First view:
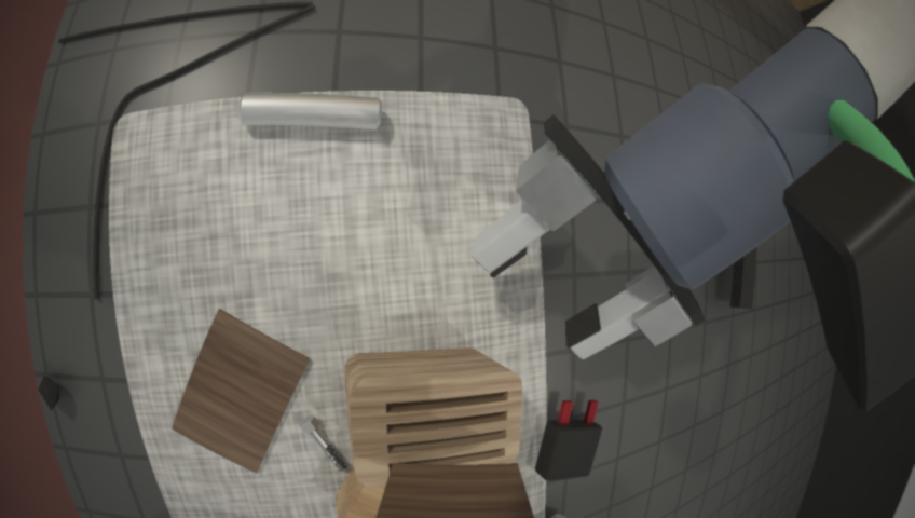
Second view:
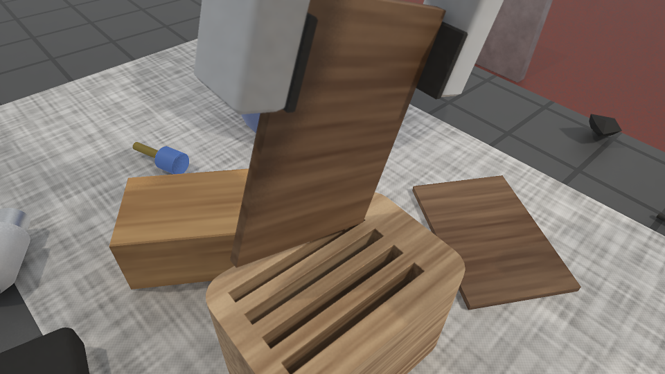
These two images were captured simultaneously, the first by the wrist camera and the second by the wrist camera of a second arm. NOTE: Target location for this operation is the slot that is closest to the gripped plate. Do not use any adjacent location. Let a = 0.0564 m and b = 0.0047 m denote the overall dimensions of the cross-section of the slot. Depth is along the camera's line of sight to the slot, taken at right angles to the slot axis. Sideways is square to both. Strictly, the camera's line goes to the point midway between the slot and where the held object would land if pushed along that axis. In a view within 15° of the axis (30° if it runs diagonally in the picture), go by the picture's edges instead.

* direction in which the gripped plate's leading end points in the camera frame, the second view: [-0.27, 0.82, 0.51]
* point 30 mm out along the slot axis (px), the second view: (299, 192)
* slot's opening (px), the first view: (449, 461)
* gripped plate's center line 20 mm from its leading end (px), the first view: (455, 491)
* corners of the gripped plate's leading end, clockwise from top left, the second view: (229, 260), (356, 217), (362, 222), (236, 268)

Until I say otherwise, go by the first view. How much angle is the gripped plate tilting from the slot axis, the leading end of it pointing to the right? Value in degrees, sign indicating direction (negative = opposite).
16

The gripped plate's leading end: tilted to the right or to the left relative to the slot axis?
right

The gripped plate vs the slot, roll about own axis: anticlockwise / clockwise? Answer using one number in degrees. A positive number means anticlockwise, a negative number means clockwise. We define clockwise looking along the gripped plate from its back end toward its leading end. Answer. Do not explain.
0
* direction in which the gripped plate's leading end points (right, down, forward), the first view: [0.00, 0.00, 1.00]
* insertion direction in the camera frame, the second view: [-0.03, 0.72, 0.69]
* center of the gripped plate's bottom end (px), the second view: (304, 239)
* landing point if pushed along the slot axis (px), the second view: (304, 255)
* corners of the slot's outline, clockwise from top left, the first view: (388, 463), (505, 447), (504, 455), (389, 472)
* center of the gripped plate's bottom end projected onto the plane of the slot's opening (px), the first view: (449, 458)

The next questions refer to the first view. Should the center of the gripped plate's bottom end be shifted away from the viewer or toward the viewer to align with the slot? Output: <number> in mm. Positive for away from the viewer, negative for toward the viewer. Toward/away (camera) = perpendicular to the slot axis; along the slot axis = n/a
1.2

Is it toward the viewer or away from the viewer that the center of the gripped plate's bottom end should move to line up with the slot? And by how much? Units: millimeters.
1.2 mm away
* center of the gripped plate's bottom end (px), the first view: (455, 467)
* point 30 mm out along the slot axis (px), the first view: (472, 494)
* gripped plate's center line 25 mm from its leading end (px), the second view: (323, 178)
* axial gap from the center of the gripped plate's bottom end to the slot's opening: 8.7 mm
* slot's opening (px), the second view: (301, 253)

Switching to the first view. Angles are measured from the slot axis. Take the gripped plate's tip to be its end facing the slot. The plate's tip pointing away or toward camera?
away

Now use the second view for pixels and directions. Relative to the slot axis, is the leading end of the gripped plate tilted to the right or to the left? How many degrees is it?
15° left

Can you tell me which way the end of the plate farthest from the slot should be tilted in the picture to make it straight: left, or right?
Left
